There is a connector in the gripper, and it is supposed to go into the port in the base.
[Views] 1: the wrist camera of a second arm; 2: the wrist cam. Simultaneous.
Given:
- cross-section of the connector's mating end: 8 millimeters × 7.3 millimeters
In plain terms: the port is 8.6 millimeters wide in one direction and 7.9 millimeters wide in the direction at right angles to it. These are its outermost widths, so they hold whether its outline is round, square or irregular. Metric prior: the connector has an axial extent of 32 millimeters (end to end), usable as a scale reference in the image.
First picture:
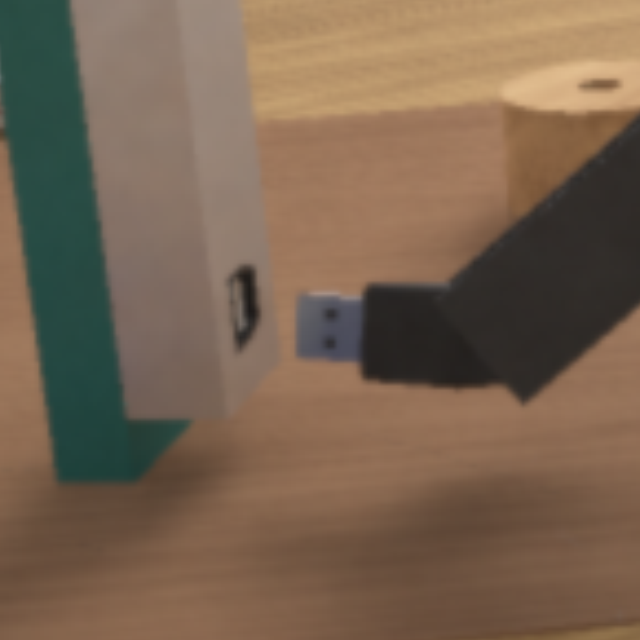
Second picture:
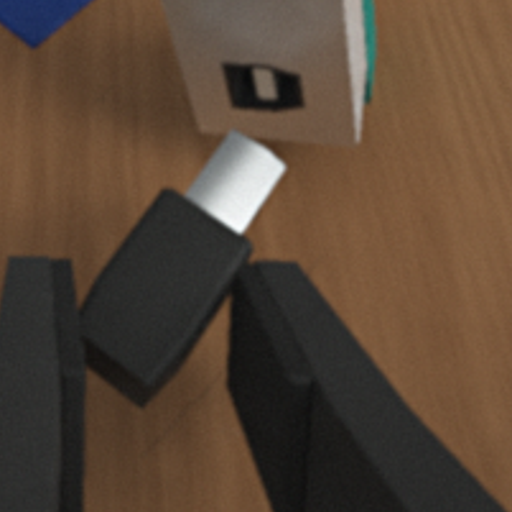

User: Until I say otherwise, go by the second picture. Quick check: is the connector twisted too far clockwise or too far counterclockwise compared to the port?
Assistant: clockwise
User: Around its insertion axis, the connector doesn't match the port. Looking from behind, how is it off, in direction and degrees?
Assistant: Clockwise by 18°
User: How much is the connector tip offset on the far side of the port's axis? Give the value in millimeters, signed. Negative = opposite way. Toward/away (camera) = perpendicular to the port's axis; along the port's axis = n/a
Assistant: 3
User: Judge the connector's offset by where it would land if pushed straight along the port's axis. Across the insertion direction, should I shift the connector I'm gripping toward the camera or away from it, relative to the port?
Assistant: I should shift it toward the camera.
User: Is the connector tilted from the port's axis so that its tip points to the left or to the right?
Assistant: Right
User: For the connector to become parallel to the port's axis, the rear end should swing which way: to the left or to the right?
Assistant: Right
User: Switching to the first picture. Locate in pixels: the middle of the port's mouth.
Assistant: x=244, y=304
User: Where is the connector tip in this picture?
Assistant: x=313, y=324
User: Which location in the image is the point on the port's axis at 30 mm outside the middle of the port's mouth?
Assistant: x=475, y=305
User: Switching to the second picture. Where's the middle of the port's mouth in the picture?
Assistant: x=263, y=88
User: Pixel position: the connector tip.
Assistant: x=254, y=159
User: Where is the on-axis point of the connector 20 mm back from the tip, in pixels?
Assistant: x=166, y=284
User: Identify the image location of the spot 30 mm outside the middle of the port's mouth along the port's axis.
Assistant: x=223, y=311
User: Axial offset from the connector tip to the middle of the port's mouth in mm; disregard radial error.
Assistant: 9 mm
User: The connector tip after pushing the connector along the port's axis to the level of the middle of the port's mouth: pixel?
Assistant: x=265, y=100
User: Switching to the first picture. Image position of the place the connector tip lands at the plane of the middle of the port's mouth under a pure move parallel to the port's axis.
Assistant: x=246, y=324
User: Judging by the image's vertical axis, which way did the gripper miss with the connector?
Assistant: Down
